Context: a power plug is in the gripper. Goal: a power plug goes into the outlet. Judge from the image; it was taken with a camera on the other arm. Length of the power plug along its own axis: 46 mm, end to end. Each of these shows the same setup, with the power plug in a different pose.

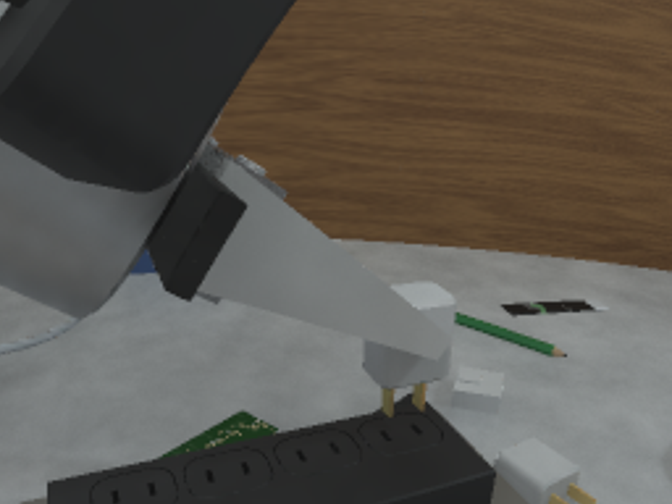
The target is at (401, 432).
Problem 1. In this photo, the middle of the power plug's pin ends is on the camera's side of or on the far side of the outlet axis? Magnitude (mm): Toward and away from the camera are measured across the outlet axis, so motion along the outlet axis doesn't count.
0.0 mm
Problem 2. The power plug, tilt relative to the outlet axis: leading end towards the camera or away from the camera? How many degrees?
0°
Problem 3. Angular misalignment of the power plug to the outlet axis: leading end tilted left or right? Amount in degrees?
0°
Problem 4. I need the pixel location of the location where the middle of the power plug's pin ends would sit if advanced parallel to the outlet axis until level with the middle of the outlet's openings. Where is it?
(401, 432)
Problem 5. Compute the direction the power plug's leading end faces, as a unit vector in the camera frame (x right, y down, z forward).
[-0.07, 0.85, 0.52]

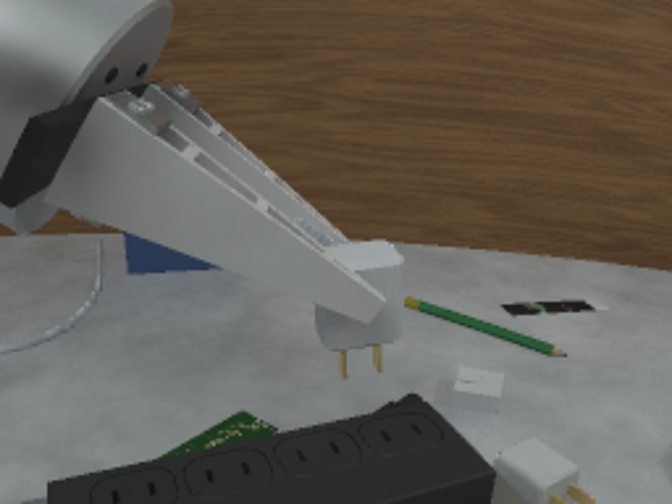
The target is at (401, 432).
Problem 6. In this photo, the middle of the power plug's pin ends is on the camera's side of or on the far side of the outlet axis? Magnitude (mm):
Far side, 1.6 mm
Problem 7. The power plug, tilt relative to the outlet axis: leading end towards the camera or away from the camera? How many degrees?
Away, 5°
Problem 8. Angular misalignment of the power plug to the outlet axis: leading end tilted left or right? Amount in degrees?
Right, 3°
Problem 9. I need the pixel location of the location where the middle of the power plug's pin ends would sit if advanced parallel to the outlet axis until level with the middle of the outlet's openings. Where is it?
(358, 427)
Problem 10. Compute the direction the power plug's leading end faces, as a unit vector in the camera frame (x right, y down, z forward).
[-0.01, 0.80, 0.59]

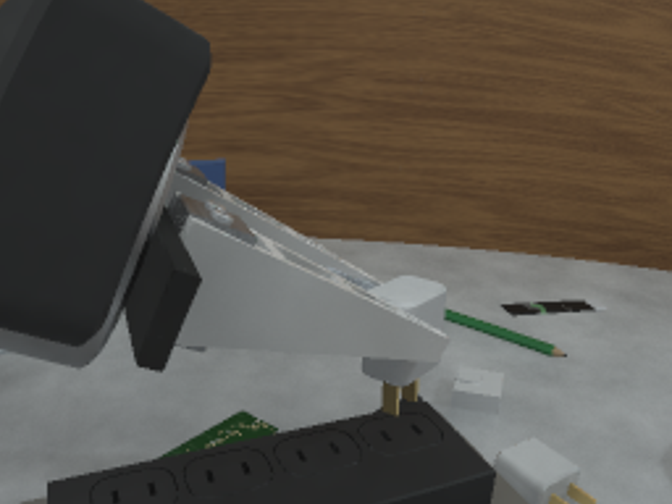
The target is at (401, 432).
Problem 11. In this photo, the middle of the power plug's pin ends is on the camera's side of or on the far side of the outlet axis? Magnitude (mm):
Far side, 1.8 mm
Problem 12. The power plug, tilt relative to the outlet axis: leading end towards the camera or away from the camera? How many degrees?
Towards, 2°
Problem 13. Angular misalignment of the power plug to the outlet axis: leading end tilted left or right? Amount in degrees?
Right, 1°
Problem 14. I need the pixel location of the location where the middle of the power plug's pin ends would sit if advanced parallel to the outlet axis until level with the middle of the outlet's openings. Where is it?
(398, 429)
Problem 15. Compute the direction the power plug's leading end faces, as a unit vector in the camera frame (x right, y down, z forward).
[-0.05, 0.87, 0.49]
